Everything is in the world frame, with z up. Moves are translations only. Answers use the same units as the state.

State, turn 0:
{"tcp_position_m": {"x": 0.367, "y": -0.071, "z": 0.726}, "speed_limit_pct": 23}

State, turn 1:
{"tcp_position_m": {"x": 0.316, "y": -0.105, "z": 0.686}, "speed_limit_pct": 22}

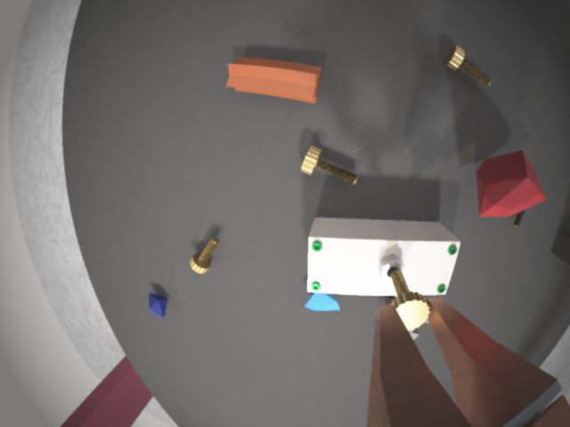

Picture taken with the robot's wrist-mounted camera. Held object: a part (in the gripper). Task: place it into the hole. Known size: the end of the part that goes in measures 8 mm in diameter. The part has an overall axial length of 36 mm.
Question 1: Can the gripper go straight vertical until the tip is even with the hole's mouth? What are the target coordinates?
{"x": 0.316, "y": -0.105, "z": 0.684}

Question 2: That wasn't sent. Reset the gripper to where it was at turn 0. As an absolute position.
{"x": 0.367, "y": -0.071, "z": 0.726}
